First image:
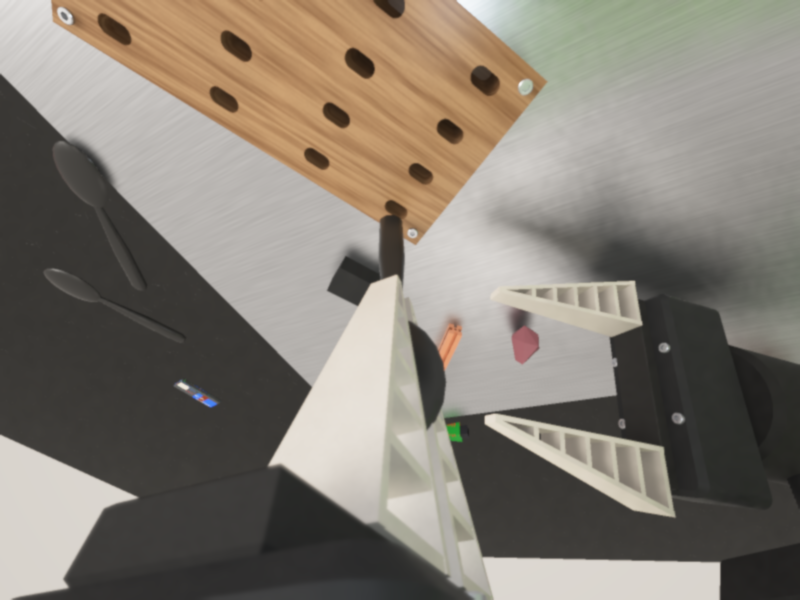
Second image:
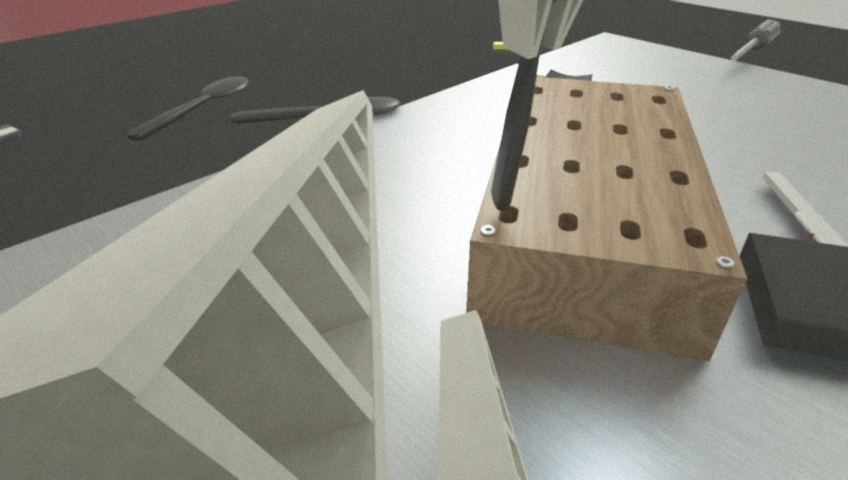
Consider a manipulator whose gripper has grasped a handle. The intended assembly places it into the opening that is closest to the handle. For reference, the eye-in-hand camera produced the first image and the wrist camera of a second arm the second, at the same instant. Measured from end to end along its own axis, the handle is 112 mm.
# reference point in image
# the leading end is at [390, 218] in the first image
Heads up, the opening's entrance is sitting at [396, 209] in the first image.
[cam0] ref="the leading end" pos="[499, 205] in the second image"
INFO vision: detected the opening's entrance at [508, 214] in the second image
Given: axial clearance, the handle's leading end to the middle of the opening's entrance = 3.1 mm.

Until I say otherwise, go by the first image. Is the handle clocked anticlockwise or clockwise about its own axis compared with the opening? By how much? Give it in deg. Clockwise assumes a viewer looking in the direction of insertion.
30 degrees anticlockwise
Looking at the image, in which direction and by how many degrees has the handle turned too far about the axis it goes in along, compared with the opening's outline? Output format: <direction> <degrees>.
counterclockwise 30
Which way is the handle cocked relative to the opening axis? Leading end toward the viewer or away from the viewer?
Away
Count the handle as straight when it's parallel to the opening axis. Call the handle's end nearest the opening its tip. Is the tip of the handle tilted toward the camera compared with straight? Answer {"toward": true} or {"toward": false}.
{"toward": false}
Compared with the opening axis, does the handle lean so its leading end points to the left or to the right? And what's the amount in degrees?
8 degrees left
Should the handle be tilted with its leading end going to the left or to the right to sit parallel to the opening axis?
Right
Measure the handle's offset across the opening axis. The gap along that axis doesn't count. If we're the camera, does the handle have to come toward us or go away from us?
toward us
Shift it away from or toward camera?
Toward
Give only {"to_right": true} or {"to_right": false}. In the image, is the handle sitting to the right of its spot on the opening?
{"to_right": false}
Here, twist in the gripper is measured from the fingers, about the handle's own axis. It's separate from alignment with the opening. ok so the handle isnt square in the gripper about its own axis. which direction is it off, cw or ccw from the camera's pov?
cw
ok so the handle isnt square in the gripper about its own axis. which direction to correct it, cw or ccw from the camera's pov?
ccw
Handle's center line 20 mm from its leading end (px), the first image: [391, 239]
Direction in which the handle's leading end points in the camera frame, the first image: [-0.03, -0.64, 0.77]
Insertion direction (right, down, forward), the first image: [0.11, -0.66, 0.75]
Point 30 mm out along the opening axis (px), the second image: [516, 137]
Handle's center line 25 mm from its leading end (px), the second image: [511, 146]
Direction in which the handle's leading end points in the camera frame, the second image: [-0.06, 0.72, 0.69]
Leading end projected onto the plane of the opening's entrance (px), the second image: [498, 212]
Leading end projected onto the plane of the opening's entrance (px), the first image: [391, 215]
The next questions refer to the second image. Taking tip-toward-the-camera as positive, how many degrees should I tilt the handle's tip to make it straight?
7 degrees
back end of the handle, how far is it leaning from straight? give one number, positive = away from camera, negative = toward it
-7°
